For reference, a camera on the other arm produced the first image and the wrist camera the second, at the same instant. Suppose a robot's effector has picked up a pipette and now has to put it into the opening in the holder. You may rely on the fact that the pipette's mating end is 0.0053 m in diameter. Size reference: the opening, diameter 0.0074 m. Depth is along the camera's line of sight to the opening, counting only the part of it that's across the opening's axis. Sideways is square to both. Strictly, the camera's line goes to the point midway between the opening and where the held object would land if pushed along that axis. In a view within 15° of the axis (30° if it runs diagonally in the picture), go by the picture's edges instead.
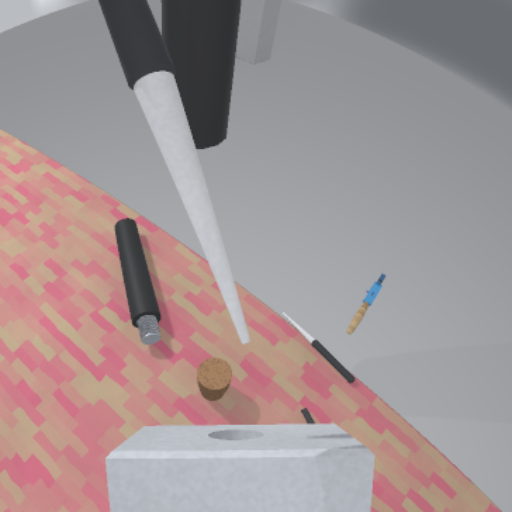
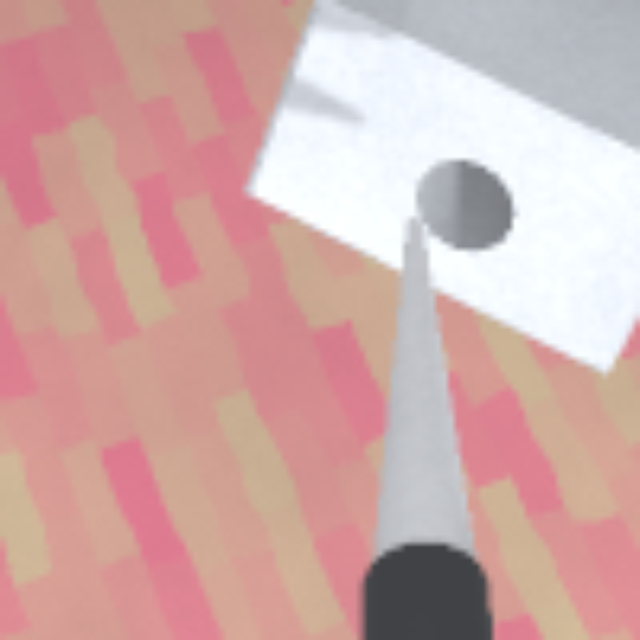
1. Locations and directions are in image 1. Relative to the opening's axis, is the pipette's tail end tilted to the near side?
yes
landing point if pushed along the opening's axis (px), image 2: [469, 146]
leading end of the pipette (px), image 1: [246, 342]
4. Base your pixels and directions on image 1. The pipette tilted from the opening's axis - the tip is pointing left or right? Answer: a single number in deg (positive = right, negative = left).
18
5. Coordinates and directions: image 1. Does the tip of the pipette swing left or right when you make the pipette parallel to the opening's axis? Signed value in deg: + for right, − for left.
-18
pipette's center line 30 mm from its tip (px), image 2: [422, 504]
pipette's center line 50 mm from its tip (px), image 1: [127, 14]
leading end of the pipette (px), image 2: [414, 224]
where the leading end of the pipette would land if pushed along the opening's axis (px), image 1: [247, 441]
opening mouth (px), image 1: [235, 434]
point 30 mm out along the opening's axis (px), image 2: [312, 437]
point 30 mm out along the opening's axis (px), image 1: [233, 211]
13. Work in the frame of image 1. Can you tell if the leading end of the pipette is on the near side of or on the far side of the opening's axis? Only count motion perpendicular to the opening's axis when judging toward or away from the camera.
near side
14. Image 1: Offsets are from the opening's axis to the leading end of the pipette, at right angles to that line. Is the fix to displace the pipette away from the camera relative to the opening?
Yes
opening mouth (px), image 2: [464, 206]
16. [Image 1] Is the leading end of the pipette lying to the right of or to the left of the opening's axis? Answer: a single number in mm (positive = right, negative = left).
1.4
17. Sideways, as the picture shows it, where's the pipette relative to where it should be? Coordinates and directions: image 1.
Too far right
